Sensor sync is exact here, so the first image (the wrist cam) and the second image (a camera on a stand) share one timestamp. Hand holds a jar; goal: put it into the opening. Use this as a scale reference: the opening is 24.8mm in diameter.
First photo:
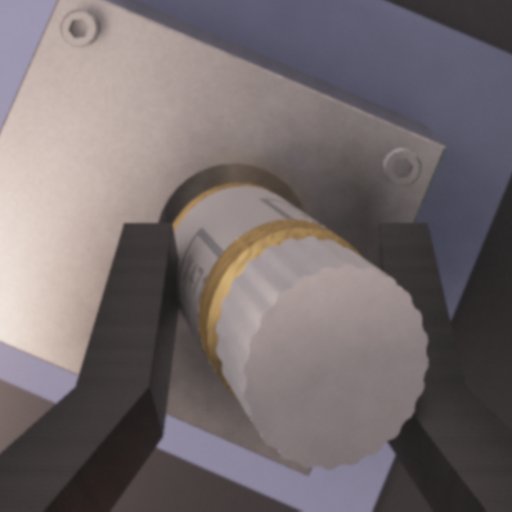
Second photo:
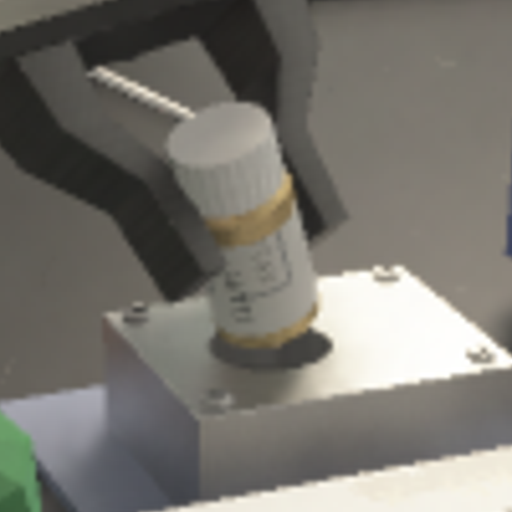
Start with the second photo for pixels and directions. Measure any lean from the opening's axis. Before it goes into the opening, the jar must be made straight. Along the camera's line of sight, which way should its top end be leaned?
Away from the camera
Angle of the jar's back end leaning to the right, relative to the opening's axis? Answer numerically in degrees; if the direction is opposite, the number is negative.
-13
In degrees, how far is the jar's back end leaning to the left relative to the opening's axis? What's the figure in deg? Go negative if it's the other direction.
13
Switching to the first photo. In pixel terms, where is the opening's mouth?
[233, 242]
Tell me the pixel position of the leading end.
[231, 251]
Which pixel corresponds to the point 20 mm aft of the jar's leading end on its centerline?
[268, 291]
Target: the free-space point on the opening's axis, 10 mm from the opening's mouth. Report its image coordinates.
[227, 261]
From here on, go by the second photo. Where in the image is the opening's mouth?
[269, 345]
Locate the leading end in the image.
[270, 320]
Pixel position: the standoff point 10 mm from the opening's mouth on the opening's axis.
[270, 299]
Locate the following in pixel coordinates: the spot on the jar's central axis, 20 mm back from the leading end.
[247, 240]
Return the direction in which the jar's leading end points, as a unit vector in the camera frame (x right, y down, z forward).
[0.30, 0.71, 0.64]
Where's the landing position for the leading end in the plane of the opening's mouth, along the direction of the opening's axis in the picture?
[269, 345]
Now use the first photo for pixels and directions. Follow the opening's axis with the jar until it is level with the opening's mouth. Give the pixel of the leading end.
[234, 241]
